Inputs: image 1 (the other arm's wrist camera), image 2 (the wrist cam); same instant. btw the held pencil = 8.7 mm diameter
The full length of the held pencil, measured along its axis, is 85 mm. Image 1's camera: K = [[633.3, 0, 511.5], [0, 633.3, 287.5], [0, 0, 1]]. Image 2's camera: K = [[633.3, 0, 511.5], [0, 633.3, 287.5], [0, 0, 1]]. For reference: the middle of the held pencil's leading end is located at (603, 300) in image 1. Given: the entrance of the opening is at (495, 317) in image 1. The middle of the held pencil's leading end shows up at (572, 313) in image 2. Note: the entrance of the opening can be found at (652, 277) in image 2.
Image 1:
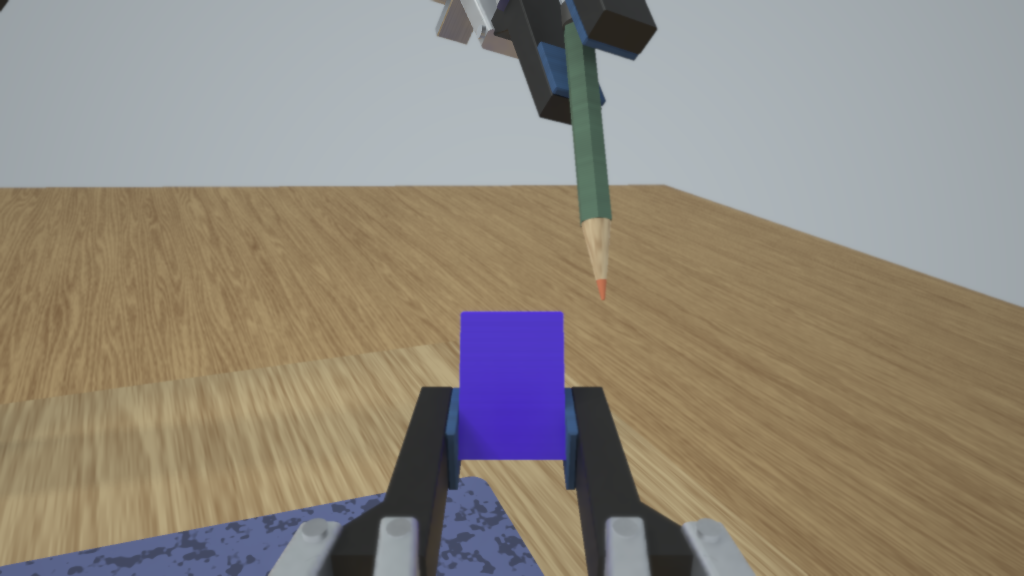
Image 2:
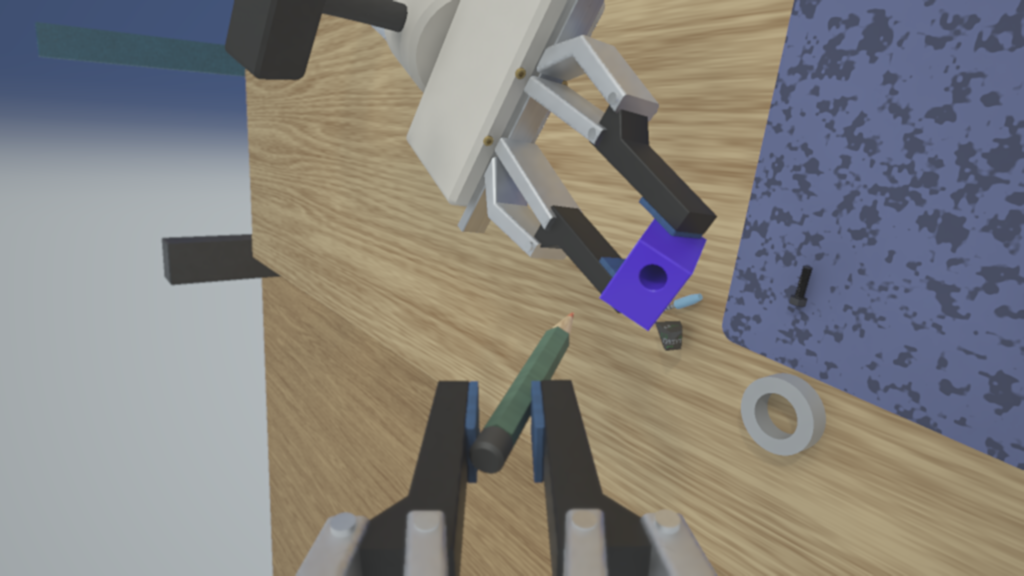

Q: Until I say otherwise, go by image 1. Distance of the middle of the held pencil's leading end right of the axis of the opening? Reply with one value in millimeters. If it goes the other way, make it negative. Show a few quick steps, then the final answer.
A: Leading end at (603, 300), opening at (495, 317)
Gap along the axis ≈ 2.1 mm
Pushed straight in, it lands at (603, 308)
Its miss has a component of 108.2 px right
Scale that way ≈ 3.9 px/mm
Offset = 108.2 / 3.9 = 27.7 mm
Answer: +27.7
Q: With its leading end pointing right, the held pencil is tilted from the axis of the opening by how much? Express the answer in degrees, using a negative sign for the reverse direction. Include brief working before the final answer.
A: Leading end at (603, 300)
50 mm back along its center line: (586, 117)
If it were straight, that would be at (597, 111)
The difference has a component of 10.7 px left
At about 3.82 px/mm, that's 10.7 / 3.82 = 2.8 mm
Its tail end leans asin(2.8 / 50) = 3° that way, so its leading end points right
Answer: +3
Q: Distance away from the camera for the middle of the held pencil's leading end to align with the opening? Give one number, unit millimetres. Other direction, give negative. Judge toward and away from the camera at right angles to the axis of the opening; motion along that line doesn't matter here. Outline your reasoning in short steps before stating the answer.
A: Image 1: leading end at (603, 300), opening at (495, 317)
Image 2: leading end at (572, 313), opening at (652, 277)
Let g be the gap along the axis, d the offset away from image 1's camera, and s the offset to the right in image 1
s ≈ 27.7 mm
In image 1 it looks 4.4 mm out along the axis: 0.99 g - 0.15 d + 0.01 s = 4.4
In image 2 it looks -17.9 mm across the axis (right is positive): 0.99 d - 0.16 s = -17.9
Solving: g = 2.1 mm, d = -13.6 mm
Answer: +13.6
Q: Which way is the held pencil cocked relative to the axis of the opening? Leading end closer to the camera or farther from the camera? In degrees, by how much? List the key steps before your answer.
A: Leading end at (603, 300)
50 mm back along its center line: (586, 117)
If it were straight, that would be at (597, 111)
The difference has a component of 4.7 px farther from the camera
At about 1.79 px/mm, that's 4.7 / 1.79 = 2.6 mm
Its tail end leans asin(2.6 / 50) = 3° that way, so its leading end points closer to the camera
Answer: 3° closer
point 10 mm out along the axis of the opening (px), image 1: (495, 281)
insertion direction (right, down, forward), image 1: [0.00, 0.98, -0.20]
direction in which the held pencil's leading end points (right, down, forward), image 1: [0.05, 0.97, -0.25]
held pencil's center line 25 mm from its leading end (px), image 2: (553, 344)
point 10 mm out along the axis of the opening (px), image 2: (646, 289)
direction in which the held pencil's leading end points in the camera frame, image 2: [0.32, -0.36, 0.88]
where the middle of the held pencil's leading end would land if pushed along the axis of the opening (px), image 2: (574, 311)
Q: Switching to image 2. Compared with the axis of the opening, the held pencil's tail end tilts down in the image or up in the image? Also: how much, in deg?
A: 1° up
